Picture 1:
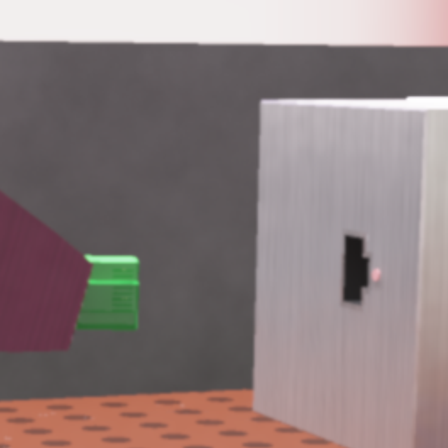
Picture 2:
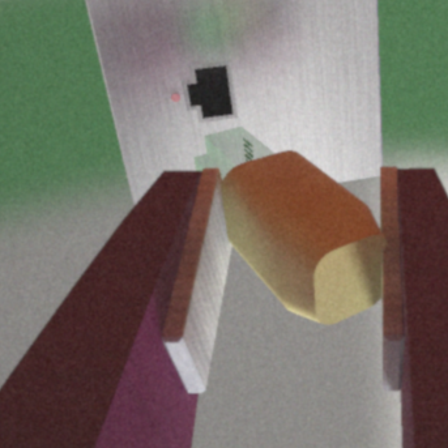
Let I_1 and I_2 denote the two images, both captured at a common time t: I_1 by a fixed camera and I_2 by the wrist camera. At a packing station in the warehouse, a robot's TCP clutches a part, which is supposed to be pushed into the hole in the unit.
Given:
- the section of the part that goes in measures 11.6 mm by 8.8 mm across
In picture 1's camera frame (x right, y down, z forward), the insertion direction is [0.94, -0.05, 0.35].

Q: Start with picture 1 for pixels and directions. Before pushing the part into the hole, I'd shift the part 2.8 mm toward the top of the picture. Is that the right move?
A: No. Swing the part's back end 3° toward the bottom of the picture and 19° toward the viewer, pivoting on its tip. Then make that move, and push it straight in.
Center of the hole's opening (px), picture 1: [353, 270]
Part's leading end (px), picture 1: [136, 293]
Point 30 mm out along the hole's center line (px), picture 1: [198, 275]
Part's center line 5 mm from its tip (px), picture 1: [107, 293]
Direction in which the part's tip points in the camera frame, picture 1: [1.00, 0.02, 0.03]
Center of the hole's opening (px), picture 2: [214, 92]
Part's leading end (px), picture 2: [226, 161]
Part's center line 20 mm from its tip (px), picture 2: [280, 212]
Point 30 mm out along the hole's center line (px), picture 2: [223, 148]
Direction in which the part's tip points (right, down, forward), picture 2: [-0.57, -0.37, 0.73]
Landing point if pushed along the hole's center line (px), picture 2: [212, 80]
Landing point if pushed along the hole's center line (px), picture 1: [352, 285]
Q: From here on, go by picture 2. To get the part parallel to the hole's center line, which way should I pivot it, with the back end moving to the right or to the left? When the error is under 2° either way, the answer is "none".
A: Left
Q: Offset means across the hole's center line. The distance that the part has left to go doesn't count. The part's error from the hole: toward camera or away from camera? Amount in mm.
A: Toward camera, 2.9 mm.
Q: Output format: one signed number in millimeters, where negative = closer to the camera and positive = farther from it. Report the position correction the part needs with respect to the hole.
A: 2.9
